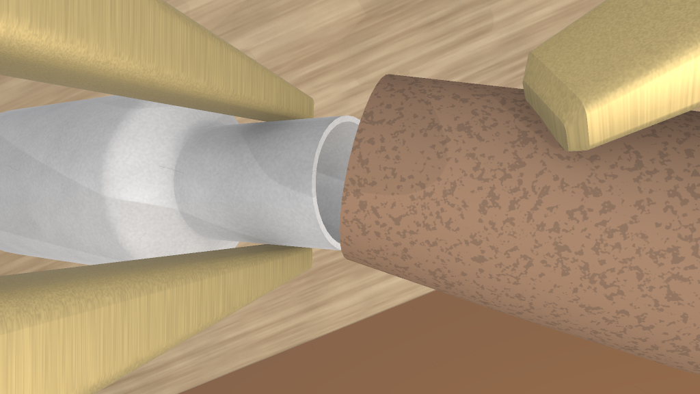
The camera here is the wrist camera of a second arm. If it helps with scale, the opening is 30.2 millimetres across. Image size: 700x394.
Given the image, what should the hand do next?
Swing the gripped bung's rear end 13 degrees toward the top of the picture and 17 degrees toward the viewer, pivoting on its leading end. Shift the gripped bung 2.7 mm toward the bottom of the picture and 41.7 mm away from the viewer. Then slide it straight in.
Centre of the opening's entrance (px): (351, 183)
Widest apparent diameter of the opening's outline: 123 px
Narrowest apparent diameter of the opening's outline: 64 px
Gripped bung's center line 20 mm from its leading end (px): (514, 200)
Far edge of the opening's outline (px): (379, 182)
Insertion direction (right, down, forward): [-0.86, -0.02, 0.52]
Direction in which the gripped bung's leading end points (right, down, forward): [-0.94, -0.23, 0.24]
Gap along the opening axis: 28.6 mm
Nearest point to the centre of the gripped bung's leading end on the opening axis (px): (465, 184)
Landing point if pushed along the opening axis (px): (226, 170)
